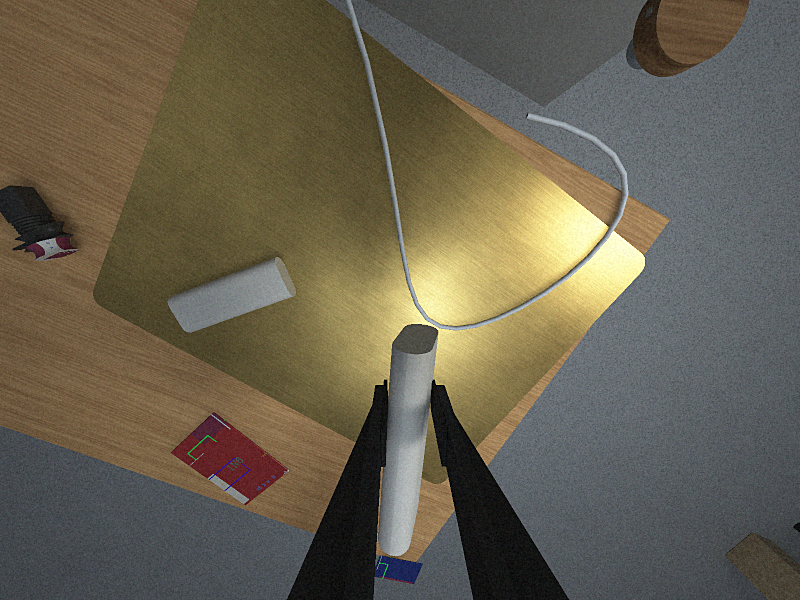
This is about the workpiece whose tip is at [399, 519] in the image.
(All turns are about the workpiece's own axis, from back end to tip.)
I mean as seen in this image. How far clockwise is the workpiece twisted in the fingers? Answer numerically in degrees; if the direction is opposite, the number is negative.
15
